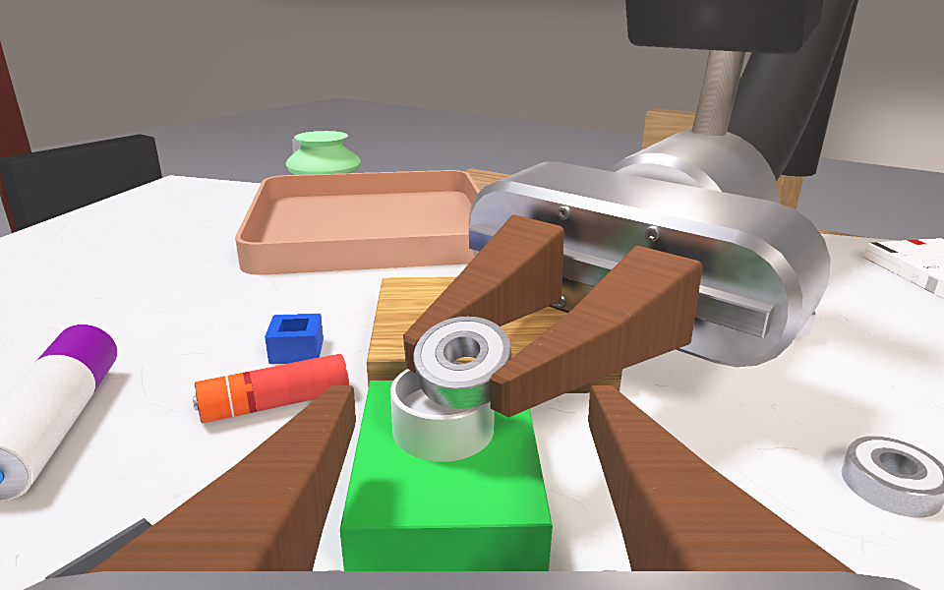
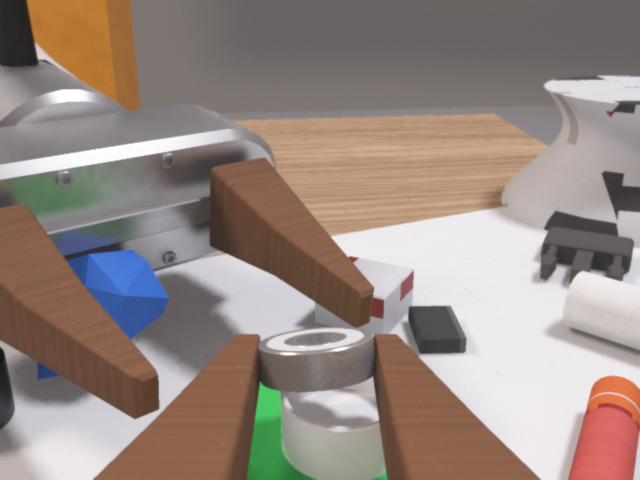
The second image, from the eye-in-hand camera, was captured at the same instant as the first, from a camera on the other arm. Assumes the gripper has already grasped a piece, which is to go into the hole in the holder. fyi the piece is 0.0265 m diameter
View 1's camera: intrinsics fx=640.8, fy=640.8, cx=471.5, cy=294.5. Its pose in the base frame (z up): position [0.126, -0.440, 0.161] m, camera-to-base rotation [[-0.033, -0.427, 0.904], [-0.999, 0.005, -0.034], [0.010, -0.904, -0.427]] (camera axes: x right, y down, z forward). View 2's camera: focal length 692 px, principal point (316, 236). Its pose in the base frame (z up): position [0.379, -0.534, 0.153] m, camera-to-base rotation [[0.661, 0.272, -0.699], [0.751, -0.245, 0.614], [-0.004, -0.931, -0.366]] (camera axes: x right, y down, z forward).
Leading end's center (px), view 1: (465, 370)
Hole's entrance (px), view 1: (442, 387)
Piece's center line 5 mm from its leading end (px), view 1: (463, 358)
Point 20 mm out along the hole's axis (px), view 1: (442, 324)
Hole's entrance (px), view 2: (343, 391)
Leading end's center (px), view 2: (318, 374)
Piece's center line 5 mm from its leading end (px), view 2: (316, 353)
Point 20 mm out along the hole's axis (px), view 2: (344, 315)
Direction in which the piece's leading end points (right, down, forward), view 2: [0.09, 0.99, 0.06]
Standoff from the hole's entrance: 6 mm
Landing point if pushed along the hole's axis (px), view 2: (318, 398)
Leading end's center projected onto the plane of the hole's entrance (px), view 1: (465, 389)
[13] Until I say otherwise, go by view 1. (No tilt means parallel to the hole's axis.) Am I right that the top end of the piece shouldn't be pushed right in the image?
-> No
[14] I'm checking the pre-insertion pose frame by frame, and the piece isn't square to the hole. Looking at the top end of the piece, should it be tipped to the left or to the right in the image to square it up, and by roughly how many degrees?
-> To the right, about 7.7°
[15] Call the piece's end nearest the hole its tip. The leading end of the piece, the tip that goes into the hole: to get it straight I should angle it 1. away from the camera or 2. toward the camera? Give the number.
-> 2
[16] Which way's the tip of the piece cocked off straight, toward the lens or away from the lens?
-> Away
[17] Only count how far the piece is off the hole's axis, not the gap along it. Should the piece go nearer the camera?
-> No
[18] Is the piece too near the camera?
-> Yes
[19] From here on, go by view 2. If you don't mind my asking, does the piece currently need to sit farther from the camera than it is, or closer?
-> farther
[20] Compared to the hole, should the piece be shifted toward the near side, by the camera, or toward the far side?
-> Toward the far side, 3 mm.
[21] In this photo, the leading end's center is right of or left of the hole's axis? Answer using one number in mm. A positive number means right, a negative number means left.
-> -6
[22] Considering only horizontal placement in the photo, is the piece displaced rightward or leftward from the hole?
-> It's displaced leftward.
